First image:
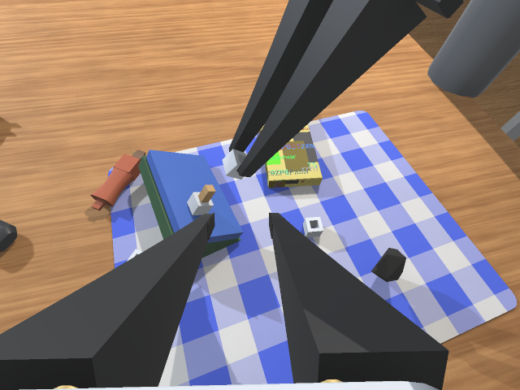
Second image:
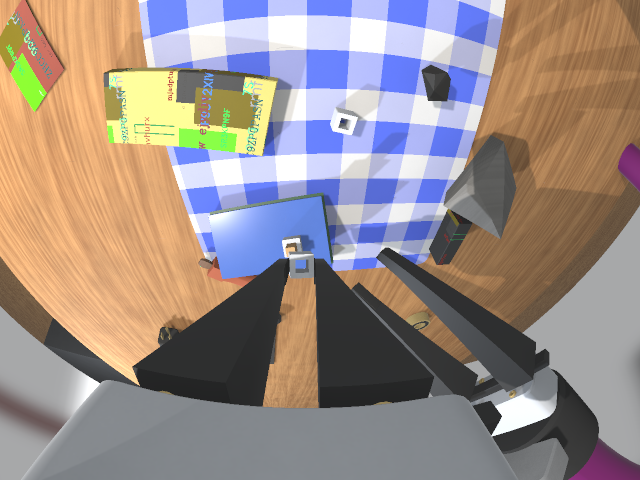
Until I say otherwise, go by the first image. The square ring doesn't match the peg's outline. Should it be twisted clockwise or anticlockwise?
anticlockwise
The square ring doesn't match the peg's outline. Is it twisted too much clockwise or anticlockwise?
clockwise
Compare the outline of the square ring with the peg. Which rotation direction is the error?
Clockwise
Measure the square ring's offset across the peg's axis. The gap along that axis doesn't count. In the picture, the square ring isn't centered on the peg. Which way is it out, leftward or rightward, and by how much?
Rightward, 5.2 mm
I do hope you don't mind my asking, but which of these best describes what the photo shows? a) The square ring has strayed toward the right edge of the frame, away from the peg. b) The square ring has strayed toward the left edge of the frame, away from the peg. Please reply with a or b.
a
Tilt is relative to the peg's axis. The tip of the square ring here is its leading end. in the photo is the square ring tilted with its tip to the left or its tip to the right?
left
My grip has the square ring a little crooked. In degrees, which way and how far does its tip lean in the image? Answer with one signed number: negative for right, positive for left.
10°
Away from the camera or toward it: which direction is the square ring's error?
Toward the camera.
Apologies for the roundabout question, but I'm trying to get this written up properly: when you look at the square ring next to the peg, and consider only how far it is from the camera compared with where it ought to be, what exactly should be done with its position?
Move it farther from the camera
